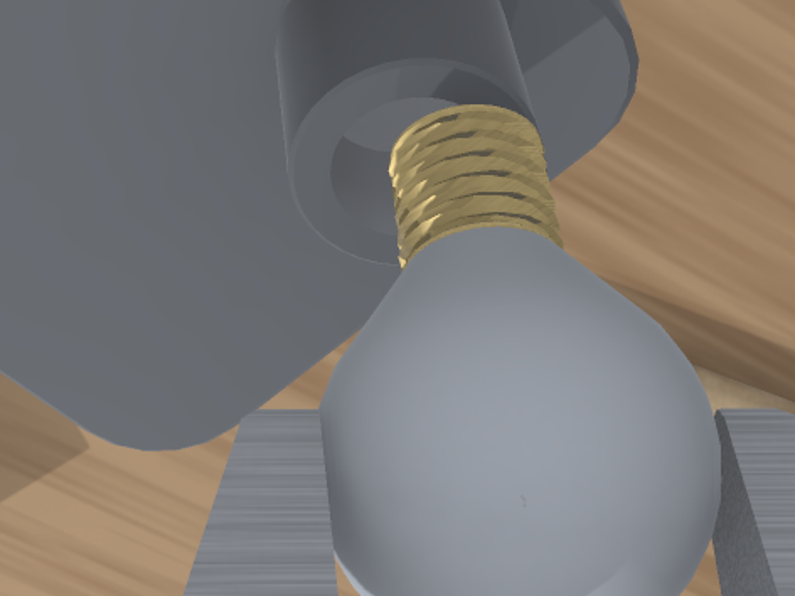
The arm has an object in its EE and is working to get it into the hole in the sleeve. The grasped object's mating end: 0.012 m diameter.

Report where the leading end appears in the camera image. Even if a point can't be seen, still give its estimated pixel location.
x=465, y=151
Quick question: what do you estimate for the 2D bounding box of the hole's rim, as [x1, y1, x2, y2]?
[330, 97, 500, 236]
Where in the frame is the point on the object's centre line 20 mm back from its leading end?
x=498, y=369
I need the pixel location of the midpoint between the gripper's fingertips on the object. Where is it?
x=511, y=428
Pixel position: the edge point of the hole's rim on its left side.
x=332, y=186
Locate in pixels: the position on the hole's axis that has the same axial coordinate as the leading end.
x=417, y=180
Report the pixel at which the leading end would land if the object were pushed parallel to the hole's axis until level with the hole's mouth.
x=462, y=139
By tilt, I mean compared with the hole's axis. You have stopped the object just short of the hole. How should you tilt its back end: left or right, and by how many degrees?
Right, 3°
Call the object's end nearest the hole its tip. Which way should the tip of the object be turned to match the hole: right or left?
Left
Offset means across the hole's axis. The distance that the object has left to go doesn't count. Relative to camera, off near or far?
Near
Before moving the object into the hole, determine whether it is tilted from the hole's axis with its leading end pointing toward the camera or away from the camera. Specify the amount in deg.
15° toward
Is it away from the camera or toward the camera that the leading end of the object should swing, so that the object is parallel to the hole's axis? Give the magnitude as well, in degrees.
15° away
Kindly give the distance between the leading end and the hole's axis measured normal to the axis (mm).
4
